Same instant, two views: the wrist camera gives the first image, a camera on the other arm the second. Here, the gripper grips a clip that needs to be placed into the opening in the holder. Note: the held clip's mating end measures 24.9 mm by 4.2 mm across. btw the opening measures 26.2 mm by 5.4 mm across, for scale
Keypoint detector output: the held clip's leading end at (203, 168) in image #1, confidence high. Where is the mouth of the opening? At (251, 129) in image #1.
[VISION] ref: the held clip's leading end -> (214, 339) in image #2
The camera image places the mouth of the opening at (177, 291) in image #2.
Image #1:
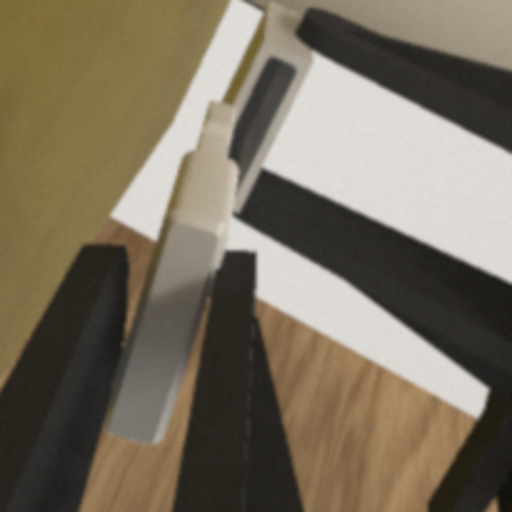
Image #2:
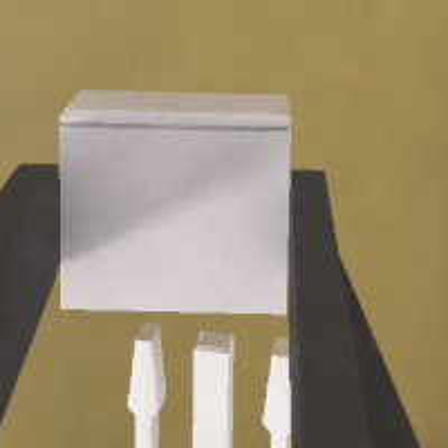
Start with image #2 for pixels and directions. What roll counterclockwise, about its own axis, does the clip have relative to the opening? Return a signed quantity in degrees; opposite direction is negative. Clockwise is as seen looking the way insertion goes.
8

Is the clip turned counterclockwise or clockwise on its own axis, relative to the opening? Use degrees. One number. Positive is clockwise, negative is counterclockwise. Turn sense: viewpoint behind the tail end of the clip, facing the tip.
-8

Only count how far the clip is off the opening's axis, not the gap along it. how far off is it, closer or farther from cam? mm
farther, 4.9 mm

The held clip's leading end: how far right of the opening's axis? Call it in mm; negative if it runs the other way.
5.2

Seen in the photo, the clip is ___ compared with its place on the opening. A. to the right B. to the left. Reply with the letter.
A

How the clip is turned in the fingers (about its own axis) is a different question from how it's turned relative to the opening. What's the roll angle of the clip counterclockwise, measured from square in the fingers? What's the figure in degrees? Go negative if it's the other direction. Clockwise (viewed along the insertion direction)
-15

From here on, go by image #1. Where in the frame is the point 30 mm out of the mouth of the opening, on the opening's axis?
(238, 221)

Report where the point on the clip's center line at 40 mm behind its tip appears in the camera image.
(162, 336)

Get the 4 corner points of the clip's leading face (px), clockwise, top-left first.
(210, 99), (236, 107), (196, 235), (170, 228)

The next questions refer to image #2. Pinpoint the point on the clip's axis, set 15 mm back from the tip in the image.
(213, 436)

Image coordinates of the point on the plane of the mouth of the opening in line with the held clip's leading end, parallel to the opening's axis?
(215, 270)

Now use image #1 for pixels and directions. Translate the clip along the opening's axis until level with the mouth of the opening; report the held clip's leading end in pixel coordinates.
(209, 140)
